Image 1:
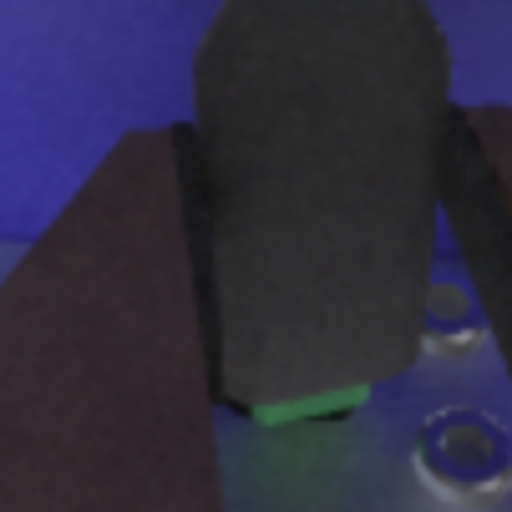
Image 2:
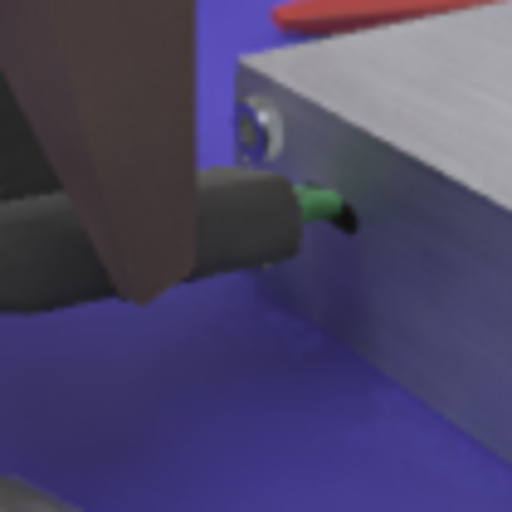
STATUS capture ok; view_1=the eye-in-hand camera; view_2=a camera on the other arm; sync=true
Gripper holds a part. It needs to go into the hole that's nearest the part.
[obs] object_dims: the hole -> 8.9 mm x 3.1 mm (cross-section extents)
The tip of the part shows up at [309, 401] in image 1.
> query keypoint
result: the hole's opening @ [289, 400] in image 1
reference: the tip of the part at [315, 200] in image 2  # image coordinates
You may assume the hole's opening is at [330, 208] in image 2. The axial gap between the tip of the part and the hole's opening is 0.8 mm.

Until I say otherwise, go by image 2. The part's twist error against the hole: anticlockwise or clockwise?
The twist error is anticlockwise.
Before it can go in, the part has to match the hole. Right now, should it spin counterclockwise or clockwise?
clockwise
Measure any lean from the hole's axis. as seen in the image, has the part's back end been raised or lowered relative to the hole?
it's been raised.
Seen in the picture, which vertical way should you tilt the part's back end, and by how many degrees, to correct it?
Down, 3.0°
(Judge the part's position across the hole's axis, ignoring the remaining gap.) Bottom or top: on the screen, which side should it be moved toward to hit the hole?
bottom
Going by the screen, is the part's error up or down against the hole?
The error is up on the screen.
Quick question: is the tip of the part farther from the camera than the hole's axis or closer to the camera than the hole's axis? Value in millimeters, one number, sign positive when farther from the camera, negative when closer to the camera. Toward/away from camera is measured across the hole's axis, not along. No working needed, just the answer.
0.8
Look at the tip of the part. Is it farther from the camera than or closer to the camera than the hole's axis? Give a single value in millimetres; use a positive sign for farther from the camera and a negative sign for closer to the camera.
0.8
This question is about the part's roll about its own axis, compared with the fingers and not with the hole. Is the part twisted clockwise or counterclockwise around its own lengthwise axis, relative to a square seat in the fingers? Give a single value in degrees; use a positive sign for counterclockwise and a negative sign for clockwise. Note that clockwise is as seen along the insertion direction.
9.7
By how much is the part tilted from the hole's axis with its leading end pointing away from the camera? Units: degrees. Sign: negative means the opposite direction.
6.1
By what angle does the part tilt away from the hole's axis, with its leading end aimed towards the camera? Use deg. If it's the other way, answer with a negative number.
-6.1
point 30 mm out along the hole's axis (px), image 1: [327, 80]
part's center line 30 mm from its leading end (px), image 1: [320, 114]
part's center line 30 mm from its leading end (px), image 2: [45, 251]
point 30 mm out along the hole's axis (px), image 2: [48, 282]
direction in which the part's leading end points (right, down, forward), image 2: [0.83, -0.12, 0.54]
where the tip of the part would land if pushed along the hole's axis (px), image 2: [322, 198]
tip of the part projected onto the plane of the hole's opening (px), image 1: [309, 408]
